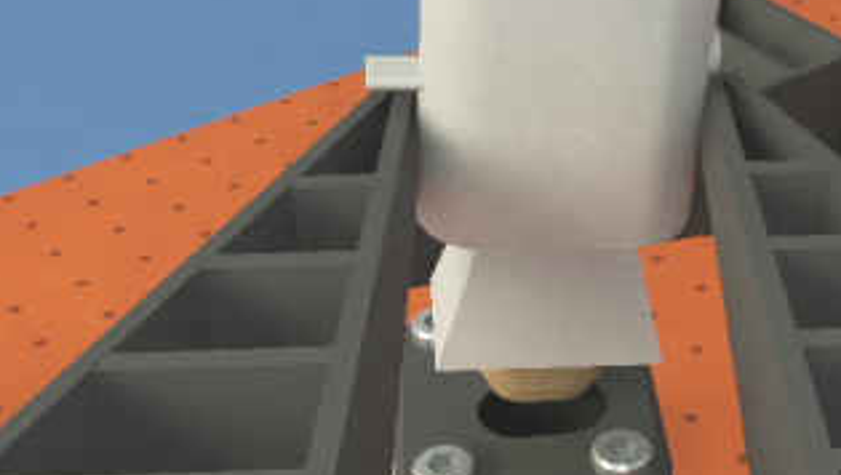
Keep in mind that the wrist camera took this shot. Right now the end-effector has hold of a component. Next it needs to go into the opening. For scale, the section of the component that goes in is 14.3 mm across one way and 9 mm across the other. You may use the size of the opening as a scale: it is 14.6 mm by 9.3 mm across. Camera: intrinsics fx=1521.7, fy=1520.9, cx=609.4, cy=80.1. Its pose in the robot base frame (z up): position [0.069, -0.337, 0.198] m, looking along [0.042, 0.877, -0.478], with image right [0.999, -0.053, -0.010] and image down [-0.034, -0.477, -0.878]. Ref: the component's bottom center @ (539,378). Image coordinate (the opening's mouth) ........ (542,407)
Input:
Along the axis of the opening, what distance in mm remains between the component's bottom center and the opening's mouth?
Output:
2 mm
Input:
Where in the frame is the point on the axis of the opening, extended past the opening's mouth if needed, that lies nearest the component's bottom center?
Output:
(541,391)
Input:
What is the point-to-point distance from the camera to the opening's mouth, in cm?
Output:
17.4 cm
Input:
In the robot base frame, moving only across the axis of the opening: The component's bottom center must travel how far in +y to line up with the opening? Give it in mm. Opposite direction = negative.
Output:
-2
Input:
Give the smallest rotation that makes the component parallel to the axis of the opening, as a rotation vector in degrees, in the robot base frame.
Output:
[-4, -5, 0]
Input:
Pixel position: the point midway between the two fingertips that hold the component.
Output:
(559,112)
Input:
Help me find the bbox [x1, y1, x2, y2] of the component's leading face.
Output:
[489, 356, 588, 401]
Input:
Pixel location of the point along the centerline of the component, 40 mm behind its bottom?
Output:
(564,77)
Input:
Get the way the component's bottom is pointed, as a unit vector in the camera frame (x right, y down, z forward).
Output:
[-0.09, 0.84, 0.53]
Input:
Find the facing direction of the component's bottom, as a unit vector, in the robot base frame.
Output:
[-0.09, 0.07, -0.99]
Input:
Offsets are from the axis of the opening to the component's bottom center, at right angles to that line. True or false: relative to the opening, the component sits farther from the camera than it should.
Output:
True
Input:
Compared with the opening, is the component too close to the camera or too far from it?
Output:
Too far
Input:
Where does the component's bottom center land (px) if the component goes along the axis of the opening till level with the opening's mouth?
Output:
(539,394)
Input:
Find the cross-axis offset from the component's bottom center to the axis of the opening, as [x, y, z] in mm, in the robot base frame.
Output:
[0.3, -2.2, 0.0]
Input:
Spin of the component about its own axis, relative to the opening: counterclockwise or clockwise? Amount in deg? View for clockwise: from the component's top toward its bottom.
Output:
counterclockwise, 1 degree
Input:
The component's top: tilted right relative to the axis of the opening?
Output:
yes
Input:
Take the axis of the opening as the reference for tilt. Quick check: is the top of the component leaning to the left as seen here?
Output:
No.
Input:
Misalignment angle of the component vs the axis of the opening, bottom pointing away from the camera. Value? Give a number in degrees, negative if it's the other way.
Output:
4
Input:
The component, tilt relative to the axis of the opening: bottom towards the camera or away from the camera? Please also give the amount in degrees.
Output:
away, 4 degrees
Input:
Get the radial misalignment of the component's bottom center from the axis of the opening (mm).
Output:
2 mm
